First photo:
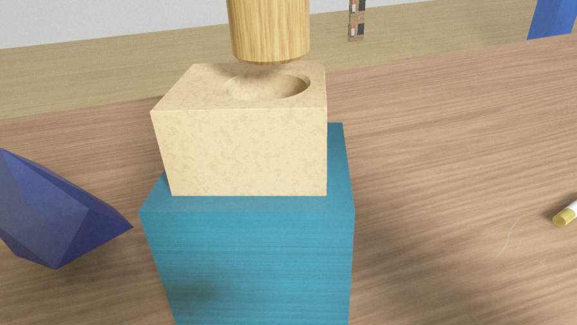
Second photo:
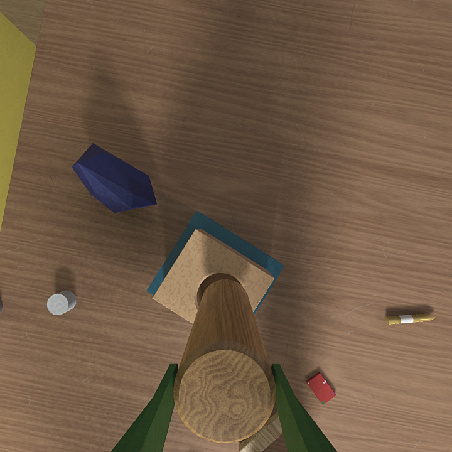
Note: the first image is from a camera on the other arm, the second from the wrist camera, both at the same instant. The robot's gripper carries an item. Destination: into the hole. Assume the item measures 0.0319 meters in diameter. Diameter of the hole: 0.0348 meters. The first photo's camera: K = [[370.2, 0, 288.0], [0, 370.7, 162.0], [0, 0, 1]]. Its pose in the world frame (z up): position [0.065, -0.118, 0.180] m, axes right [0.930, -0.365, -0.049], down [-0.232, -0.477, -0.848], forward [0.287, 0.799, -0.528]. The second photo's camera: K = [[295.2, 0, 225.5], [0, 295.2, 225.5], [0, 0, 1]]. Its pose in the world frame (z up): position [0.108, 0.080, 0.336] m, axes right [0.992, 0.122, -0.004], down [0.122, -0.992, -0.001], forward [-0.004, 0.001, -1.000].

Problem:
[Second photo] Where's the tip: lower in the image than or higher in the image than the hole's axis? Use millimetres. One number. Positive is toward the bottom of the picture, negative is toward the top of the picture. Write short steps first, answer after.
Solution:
Tip at [225, 302], hole at [220, 297]
Gap along the axis ≈ 11.7 mm
Pushed straight in, it lands at [225, 298]
Its miss has a component of 0.4 px toward the bottom of the picture
Scale that way ≈ 1.4 px/mm
Offset = 0.4 / 1.4 = 0.3 mm
=> 0.3
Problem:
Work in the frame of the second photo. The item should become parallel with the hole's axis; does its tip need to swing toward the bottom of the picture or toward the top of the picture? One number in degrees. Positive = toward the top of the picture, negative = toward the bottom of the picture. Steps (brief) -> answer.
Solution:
Tip at [225, 302]
50 mm back along its center line: [225, 327]
If it were straight, that would be at [224, 327]
The difference has a component of 0.1 px toward the bottom of the picture
At about 1.98 px/mm, that's 0.1 / 1.98 = 0.1 mm
Its rear end leans asin(0.1 / 50) = 0° that way
=> 0
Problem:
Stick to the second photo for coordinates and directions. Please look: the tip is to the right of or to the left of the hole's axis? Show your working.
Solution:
Tip at [225, 302], hole at [220, 297]
Gap along the axis ≈ 11.7 mm
Pushed straight in, it lands at [225, 298]
Its miss has a component of 4.6 px to the right
Scale that way ≈ 1.4 px/mm
Offset = 4.6 / 1.4 = 3.3 mm
=> Right
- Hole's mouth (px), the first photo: [266, 83]
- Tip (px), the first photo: [271, 55]
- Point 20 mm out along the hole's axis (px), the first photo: [262, 35]
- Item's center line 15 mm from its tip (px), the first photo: [268, 16]
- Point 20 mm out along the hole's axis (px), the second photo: [220, 305]
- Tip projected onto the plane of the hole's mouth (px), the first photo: [273, 82]
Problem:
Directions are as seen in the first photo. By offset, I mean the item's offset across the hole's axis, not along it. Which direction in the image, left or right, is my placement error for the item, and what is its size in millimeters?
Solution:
Right, 3.1 mm
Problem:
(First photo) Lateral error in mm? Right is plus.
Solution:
3.1 mm
